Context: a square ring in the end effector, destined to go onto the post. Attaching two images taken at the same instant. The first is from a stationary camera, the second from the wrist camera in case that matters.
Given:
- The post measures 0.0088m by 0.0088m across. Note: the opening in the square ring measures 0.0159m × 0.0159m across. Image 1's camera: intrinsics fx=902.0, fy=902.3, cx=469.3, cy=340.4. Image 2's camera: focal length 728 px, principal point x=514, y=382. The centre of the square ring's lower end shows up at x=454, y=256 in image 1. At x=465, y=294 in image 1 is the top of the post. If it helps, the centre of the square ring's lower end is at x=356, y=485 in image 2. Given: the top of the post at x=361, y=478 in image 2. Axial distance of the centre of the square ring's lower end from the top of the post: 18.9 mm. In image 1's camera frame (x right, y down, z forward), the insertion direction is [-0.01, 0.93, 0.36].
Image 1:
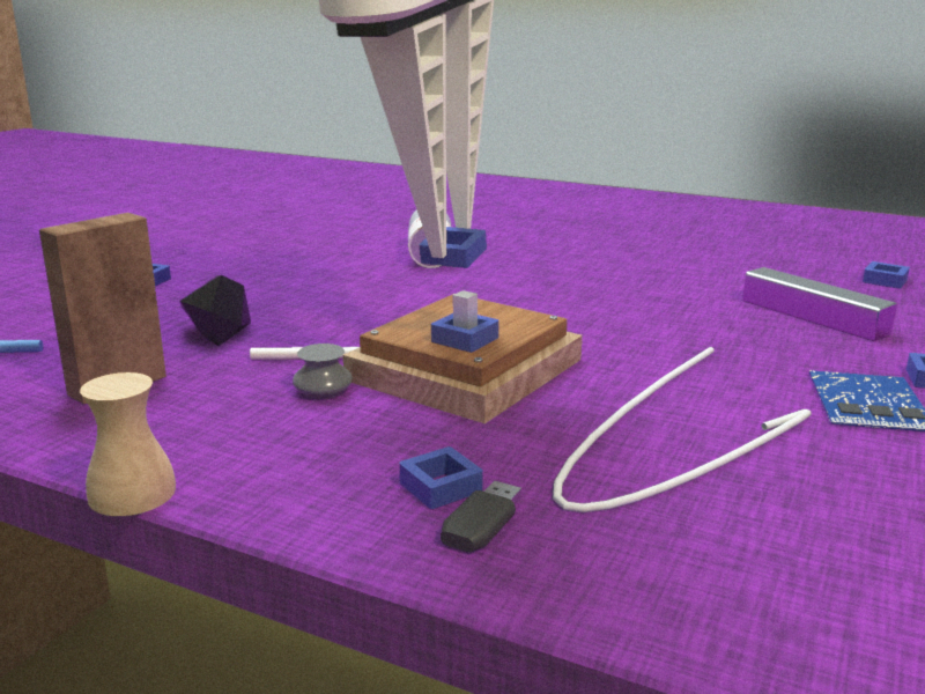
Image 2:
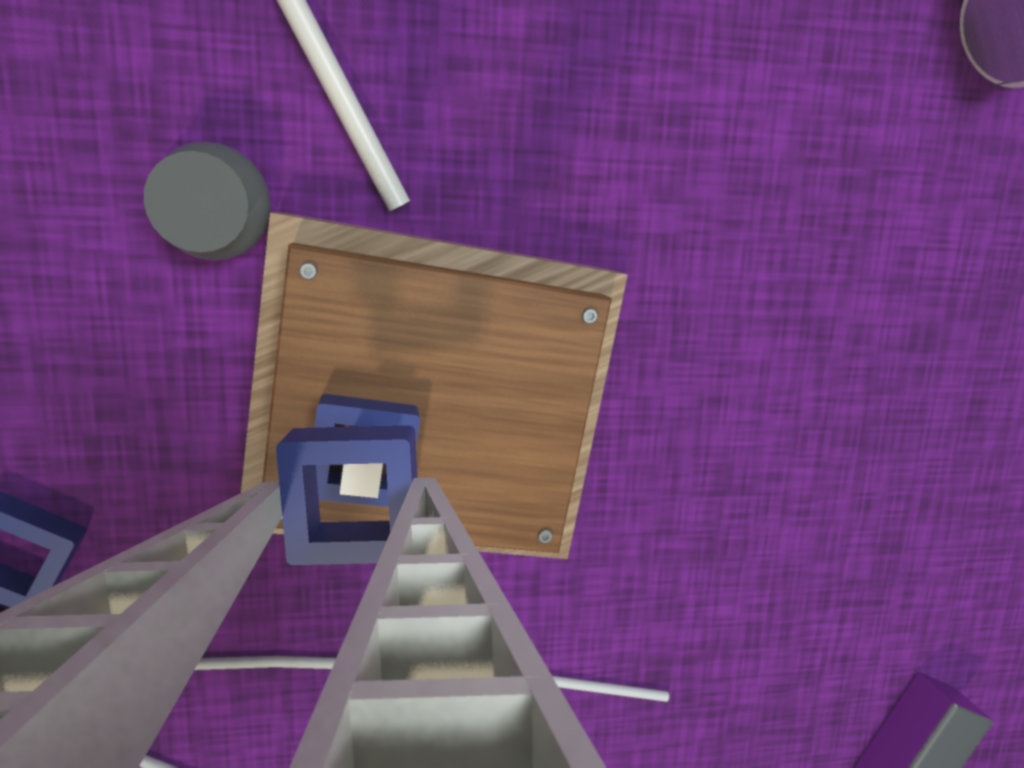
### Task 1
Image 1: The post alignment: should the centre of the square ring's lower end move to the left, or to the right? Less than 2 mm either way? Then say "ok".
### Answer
right
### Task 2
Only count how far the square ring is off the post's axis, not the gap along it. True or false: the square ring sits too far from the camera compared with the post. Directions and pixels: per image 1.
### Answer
True
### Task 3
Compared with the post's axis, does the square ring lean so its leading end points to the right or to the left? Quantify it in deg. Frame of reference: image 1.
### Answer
5 degrees right
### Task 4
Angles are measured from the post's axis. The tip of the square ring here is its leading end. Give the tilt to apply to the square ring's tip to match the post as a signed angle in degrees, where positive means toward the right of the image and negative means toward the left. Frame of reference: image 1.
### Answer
-5°
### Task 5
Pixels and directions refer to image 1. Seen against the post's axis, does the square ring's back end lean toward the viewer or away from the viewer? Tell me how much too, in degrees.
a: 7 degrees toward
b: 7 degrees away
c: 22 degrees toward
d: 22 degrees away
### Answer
a
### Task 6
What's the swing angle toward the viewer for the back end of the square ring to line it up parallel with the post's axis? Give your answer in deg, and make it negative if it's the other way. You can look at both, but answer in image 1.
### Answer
-7
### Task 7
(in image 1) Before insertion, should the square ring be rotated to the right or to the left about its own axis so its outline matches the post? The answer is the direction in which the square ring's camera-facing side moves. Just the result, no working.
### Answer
left
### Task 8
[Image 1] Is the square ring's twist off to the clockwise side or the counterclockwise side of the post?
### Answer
counterclockwise
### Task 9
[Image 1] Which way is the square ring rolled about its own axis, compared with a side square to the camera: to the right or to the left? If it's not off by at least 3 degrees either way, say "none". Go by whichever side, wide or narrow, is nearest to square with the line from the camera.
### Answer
left
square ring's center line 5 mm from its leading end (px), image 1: x=453, y=246
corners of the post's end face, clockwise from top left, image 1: x=452, y=295, x=463, y=290, x=477, y=293, x=467, y=298
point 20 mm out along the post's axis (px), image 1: x=465, y=255
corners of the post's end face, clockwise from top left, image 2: x=344, y=458, x=382, y=462, x=377, y=497, x=339, y=494
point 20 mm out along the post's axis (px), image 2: x=358, y=514
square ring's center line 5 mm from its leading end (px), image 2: x=351, y=494
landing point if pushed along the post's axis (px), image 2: x=359, y=454
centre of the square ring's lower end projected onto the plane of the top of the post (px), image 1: x=454, y=292
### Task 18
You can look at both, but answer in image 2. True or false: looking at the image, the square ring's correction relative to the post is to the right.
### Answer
True
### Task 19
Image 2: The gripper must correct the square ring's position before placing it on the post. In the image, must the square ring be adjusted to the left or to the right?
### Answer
To the right
